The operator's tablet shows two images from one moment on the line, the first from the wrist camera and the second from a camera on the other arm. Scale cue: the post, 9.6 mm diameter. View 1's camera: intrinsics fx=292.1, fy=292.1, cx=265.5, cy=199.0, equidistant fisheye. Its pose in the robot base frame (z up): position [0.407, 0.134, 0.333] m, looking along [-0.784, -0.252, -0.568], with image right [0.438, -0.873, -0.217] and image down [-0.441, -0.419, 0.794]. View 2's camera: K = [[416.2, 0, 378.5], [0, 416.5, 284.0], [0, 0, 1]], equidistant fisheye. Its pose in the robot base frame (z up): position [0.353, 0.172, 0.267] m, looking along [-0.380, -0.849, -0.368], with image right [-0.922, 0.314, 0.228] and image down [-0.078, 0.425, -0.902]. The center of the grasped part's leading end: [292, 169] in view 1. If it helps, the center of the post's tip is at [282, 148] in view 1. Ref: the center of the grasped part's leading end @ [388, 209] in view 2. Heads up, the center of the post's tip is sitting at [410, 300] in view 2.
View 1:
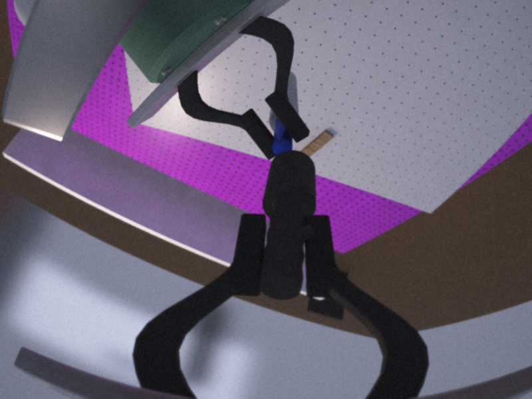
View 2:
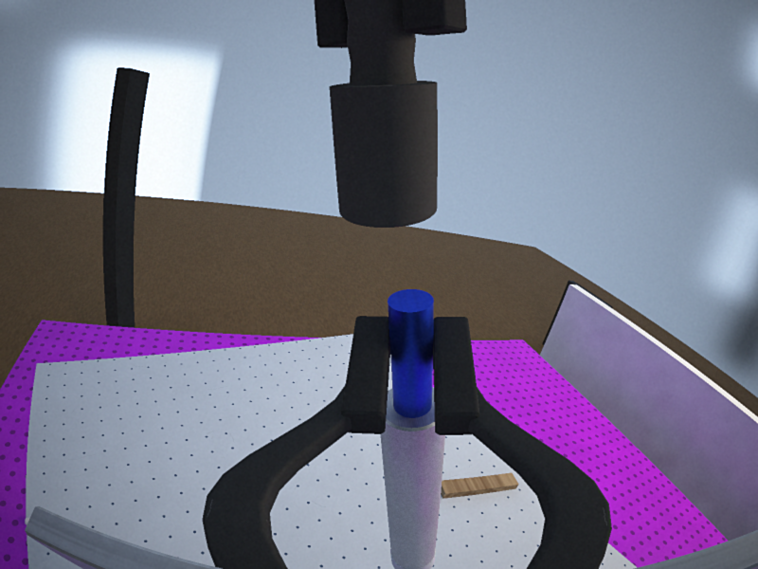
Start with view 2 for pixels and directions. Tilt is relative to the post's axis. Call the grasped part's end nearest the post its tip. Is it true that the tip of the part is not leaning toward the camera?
Yes

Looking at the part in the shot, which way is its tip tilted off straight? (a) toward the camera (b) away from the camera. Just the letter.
b

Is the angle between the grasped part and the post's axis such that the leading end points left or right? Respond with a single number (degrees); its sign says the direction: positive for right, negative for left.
-1

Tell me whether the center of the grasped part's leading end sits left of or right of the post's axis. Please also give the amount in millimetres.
Left, 3.8 mm

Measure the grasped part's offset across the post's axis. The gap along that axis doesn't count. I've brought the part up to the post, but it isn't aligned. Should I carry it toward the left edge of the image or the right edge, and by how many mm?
The right edge, 3.8 mm

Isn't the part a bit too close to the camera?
No

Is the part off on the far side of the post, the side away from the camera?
Yes
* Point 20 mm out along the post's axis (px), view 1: [280, 171]
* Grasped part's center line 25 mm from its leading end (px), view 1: [289, 206]
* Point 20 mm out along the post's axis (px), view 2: [407, 207]
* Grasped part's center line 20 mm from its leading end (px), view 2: [384, 107]
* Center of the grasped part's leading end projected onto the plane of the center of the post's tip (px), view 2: [392, 293]
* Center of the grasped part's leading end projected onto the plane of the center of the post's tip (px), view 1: [292, 148]

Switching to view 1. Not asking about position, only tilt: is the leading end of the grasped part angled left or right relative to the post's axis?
Right

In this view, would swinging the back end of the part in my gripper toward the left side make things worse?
Yes

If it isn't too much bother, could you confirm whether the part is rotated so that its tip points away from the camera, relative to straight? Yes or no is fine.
Yes

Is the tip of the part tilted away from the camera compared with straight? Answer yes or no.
yes
